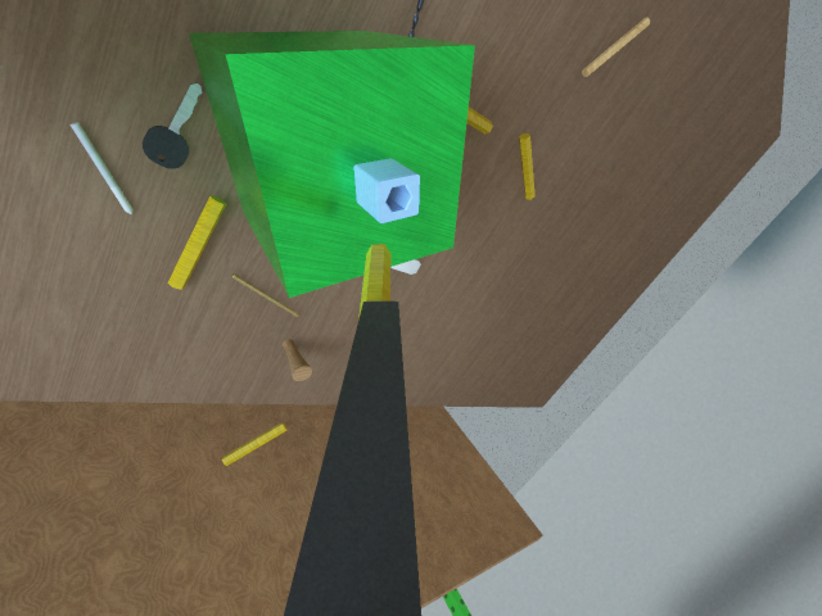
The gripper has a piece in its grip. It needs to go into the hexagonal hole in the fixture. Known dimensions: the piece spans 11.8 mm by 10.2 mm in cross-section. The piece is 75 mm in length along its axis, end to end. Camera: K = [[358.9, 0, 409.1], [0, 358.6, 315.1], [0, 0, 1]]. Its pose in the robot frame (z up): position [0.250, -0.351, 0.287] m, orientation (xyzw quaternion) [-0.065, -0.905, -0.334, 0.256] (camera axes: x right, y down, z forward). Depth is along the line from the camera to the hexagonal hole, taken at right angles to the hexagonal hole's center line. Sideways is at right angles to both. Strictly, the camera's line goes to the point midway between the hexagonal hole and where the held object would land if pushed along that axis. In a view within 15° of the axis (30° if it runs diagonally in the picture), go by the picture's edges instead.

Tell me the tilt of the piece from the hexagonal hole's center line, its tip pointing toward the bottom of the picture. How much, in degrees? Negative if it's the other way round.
-20
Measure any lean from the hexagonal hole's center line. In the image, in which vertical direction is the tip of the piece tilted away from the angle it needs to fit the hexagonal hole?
Up
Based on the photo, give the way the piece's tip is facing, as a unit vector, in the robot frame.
[-0.48, 0.01, -0.88]
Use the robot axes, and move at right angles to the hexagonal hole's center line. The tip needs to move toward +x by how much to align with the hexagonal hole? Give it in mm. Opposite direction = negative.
-13.1
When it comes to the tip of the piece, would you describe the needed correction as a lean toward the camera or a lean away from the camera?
Toward
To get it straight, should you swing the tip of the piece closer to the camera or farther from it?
closer
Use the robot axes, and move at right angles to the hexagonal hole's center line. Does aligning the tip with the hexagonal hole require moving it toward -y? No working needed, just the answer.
yes
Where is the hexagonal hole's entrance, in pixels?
x=399, y=199
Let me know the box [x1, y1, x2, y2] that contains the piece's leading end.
[367, 244, 390, 262]
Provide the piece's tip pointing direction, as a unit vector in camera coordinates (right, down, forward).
[-0.03, -0.63, 0.77]
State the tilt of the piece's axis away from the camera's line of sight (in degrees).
30°
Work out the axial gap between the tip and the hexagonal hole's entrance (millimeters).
4.7 mm
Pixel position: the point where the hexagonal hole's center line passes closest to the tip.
x=404, y=203
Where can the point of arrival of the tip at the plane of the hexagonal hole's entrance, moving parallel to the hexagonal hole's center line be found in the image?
x=374, y=249
